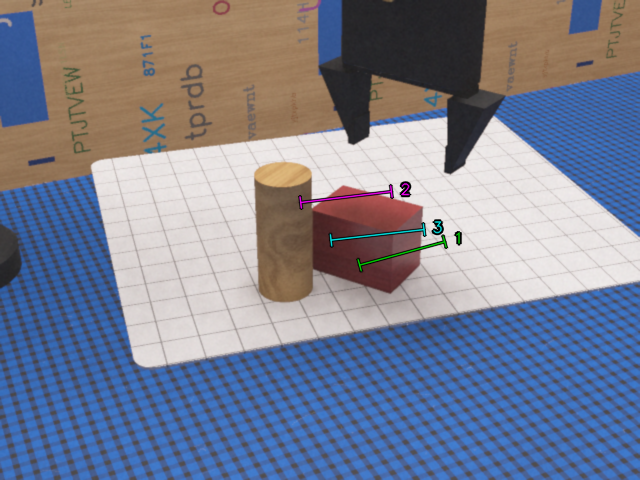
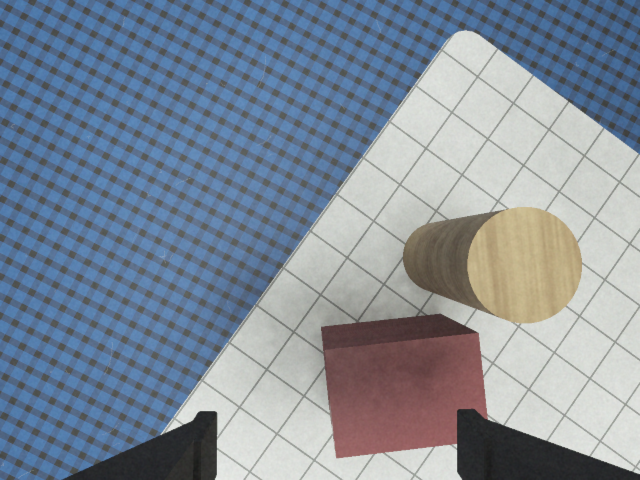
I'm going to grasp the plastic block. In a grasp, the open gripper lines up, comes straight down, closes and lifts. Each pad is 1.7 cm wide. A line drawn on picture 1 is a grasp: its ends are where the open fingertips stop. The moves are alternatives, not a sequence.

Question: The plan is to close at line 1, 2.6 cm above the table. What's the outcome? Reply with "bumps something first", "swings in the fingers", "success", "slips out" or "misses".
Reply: slips out

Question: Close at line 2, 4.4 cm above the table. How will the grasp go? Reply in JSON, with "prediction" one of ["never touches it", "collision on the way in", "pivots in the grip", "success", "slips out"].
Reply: {"prediction": "slips out"}
